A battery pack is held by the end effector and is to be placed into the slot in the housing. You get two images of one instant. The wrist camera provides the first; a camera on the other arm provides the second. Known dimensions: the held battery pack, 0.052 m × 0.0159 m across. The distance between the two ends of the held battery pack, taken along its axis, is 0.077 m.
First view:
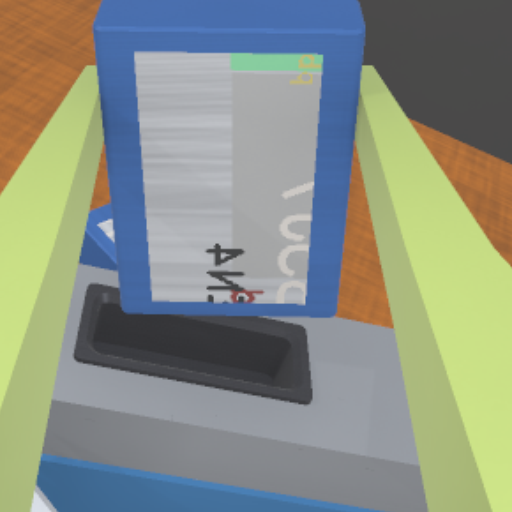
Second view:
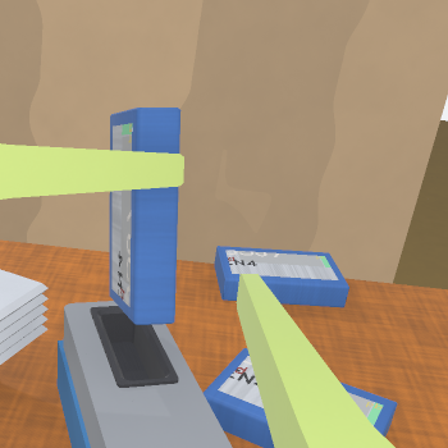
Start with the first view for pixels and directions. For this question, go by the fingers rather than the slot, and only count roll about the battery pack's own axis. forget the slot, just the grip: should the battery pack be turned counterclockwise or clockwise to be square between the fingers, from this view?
counterclockwise

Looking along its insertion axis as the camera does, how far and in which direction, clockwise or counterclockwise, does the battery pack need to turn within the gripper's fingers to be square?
It needs to turn 2° counterclockwise in the fingers.

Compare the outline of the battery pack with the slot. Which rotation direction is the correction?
Counterclockwise

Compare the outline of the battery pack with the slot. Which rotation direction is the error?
Clockwise

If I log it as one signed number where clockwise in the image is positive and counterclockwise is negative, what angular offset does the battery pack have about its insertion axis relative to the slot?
2°

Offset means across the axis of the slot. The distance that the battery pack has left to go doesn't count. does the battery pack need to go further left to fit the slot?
yes

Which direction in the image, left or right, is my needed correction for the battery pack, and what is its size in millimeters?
Left, 2.8 mm

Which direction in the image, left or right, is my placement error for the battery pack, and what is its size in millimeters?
Right, 2.8 mm

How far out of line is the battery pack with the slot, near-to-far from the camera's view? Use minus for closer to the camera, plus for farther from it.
+2.3 mm

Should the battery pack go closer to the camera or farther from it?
Closer

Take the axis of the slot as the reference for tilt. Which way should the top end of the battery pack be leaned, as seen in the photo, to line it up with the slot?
Right

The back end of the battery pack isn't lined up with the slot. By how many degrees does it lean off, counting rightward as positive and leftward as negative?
-16°

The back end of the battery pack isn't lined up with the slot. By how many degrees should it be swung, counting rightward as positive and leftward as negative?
+16°
